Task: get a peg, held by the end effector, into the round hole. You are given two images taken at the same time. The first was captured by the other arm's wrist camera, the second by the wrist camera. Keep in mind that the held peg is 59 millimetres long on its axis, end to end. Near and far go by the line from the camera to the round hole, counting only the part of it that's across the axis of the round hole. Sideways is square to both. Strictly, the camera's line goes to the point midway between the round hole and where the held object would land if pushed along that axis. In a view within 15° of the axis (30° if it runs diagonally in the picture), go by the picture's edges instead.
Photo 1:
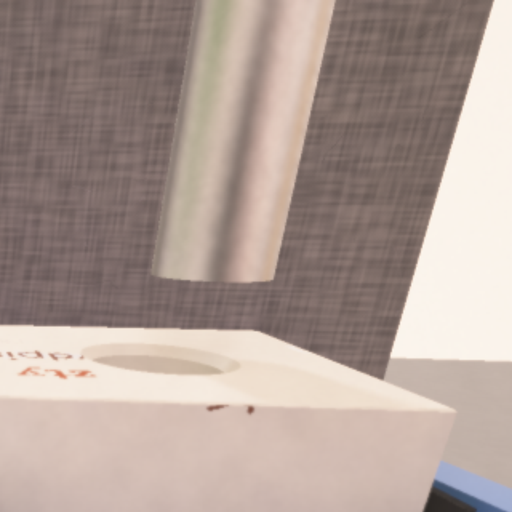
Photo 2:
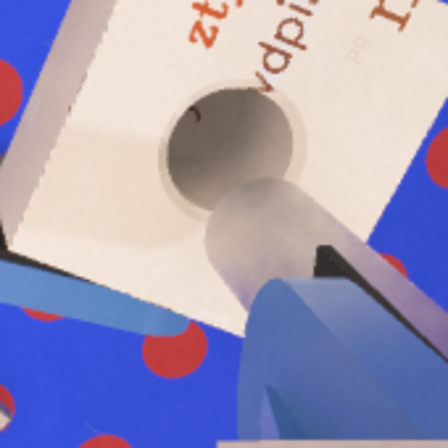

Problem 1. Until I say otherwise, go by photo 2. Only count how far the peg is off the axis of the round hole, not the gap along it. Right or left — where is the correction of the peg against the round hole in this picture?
Left
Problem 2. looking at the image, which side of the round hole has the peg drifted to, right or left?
right
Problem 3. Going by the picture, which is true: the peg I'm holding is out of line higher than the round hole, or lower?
lower
